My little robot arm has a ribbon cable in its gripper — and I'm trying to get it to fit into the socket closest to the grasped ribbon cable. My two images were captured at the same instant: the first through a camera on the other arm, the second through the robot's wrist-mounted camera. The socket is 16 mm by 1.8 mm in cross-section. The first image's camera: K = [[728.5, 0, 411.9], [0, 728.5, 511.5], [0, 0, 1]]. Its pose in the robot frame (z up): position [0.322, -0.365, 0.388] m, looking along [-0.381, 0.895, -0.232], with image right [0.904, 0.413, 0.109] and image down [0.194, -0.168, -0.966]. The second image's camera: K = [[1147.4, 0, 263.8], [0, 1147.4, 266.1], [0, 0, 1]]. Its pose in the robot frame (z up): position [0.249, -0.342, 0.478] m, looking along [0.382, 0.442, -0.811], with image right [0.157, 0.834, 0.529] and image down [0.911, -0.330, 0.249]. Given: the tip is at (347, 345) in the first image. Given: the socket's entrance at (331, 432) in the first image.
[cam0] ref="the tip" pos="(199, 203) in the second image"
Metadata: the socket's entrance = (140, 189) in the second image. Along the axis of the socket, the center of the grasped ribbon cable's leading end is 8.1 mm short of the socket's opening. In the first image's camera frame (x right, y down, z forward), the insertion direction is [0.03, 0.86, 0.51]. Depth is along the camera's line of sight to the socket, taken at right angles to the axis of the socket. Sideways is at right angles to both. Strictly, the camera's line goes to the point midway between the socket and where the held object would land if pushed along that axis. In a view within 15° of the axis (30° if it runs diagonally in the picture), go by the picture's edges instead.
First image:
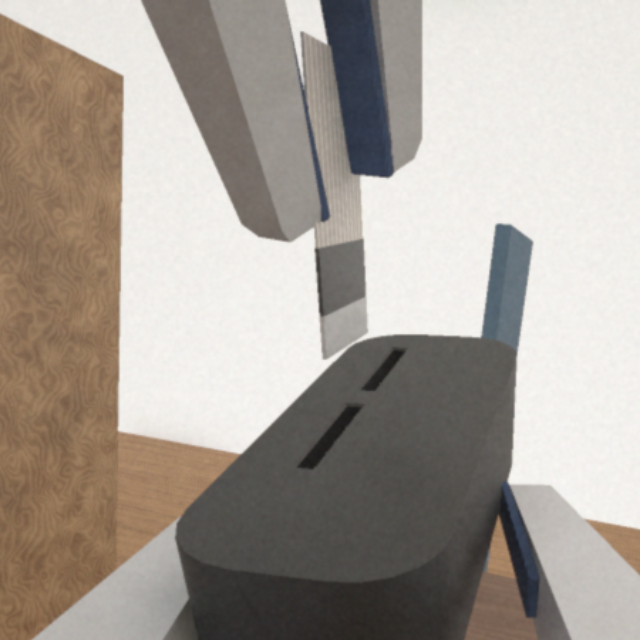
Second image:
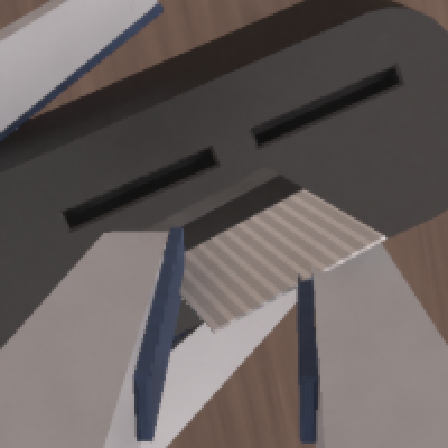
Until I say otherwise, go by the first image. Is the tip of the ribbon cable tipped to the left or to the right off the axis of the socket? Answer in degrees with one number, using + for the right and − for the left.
-1
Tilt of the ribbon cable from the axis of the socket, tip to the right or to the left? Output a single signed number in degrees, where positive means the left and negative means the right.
1
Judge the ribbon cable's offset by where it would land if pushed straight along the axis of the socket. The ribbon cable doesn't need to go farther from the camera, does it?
No, it doesn't.
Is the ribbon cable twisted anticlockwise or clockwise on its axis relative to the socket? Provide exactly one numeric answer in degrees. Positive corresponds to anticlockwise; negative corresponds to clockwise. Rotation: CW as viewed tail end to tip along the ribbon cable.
1
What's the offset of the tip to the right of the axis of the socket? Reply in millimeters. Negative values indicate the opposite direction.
2.4
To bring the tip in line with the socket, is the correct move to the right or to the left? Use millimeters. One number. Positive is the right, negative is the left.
-2.4
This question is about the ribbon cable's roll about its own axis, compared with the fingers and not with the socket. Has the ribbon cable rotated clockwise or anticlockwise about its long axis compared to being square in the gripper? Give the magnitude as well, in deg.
23° anticlockwise
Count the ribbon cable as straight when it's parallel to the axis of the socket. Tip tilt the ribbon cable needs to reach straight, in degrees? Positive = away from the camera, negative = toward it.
+7°
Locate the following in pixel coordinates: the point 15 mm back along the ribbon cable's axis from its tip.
(338, 187)
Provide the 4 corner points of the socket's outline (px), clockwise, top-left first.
(346, 403), (362, 404), (312, 467), (294, 466)
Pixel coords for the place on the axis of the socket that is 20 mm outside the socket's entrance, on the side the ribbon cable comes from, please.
(312, 231)
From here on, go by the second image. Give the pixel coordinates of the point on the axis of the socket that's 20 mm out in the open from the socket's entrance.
(173, 256)
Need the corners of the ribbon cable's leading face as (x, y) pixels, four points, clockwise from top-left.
(130, 236), (263, 167), (265, 171), (132, 240)
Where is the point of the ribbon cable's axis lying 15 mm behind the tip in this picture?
(250, 244)
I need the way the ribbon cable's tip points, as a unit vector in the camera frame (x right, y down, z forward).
[-0.33, -0.27, 0.90]
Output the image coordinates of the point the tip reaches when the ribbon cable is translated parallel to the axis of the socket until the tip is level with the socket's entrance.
(184, 180)
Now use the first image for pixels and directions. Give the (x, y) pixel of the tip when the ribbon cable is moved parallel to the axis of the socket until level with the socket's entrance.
(352, 417)
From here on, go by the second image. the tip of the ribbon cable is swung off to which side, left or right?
left
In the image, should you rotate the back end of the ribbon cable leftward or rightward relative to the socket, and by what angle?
Leftward, 7°
